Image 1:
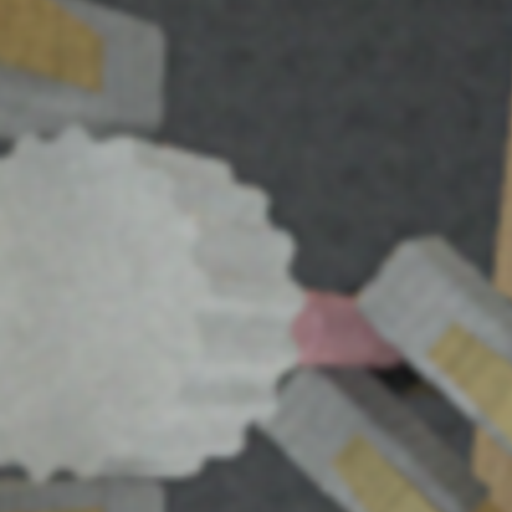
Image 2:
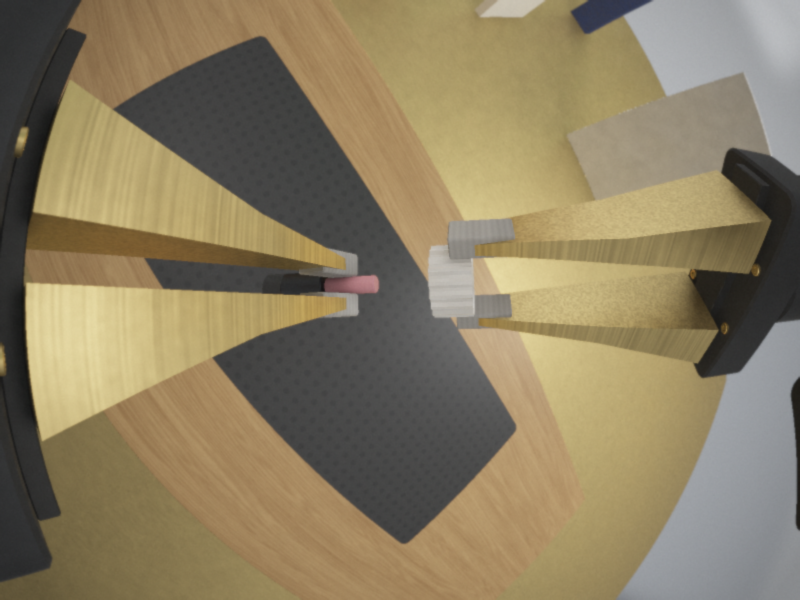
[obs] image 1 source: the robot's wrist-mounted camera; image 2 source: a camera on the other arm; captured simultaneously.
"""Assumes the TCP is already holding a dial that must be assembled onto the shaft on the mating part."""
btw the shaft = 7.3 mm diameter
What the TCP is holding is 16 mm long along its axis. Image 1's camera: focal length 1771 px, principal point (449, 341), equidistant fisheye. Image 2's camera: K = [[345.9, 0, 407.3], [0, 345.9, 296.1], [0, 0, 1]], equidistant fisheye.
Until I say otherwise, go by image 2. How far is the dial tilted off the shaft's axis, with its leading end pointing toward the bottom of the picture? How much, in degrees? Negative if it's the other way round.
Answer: 0

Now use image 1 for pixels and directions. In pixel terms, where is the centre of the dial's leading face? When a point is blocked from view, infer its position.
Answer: (159, 313)

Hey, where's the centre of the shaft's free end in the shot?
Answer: (287, 325)

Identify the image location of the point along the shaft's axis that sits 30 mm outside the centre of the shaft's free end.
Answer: (123, 309)

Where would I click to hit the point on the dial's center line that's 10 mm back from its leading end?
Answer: (95, 307)

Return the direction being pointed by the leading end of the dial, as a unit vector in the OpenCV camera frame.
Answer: [0.39, 0.04, 0.92]

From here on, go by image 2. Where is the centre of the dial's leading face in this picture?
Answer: (433, 281)

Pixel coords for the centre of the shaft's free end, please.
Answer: (376, 284)

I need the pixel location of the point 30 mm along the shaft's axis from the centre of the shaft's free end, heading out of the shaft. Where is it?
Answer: (448, 281)

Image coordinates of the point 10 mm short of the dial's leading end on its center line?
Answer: (458, 280)

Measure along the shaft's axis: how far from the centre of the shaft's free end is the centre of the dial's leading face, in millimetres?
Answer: 24 mm

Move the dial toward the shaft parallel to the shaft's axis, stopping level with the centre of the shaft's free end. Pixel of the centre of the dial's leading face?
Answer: (376, 284)

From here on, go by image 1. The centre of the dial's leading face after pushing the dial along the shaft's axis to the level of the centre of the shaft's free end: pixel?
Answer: (287, 325)
